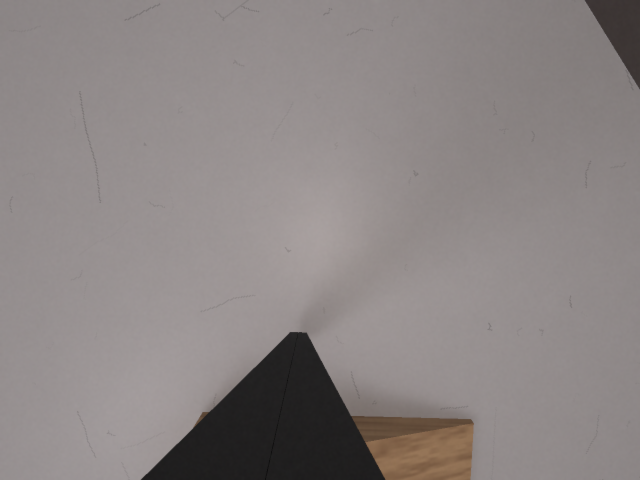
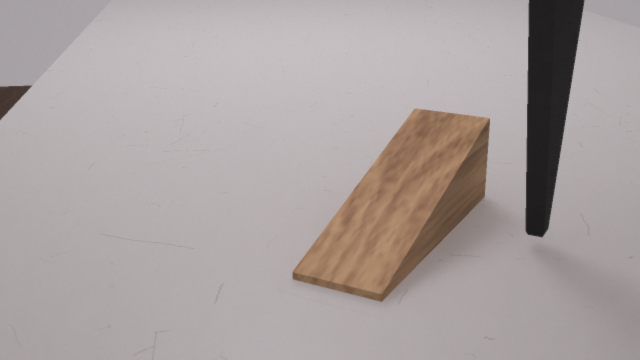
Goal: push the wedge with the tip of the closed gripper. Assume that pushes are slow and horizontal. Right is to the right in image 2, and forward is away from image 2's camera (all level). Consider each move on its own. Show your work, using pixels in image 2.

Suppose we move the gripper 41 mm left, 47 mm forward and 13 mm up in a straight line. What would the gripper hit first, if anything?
Path of the gripper's tip: [536, 233] to [423, 167]
Height above the table: 4 mm to 17 mm
After 34 mm, a finger hits the wedge at [472, 144].
Answer: The wedge

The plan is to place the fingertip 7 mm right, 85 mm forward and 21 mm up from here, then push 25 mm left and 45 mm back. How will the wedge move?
Center of mass: [415, 191]
Path: [510, 125] to [476, 154]
Looking along the push, its line passes 18 mm left of the center of mass.
Pushing on the left turns it clockwise.
Answer: It slides, and turns clockwise by about 5° (seen from above).

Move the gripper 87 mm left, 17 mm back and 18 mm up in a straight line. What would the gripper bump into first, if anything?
Path of the gripper's tip: [536, 233] to [322, 210]
Height above the table: 4 mm to 22 mm
After 42 mm, a finger hits the wedge at [437, 202].
Answer: The wedge

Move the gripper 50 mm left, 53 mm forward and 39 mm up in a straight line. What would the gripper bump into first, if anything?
Path of the gripper's tip: [536, 233] to [403, 109]
Height above the table: 4 mm to 43 mm
After 37 mm, a finger hits the wedge at [469, 149].
Answer: The wedge

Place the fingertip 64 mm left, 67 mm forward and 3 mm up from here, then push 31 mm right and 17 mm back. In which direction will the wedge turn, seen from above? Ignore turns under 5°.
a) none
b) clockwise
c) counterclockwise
Center of mass: [415, 191]
Path: [369, 173] to [437, 185]
Looking along the push, its line passes 27 mm left of the center of mass.
Pushing on the left turns it clockwise.
Answer: b
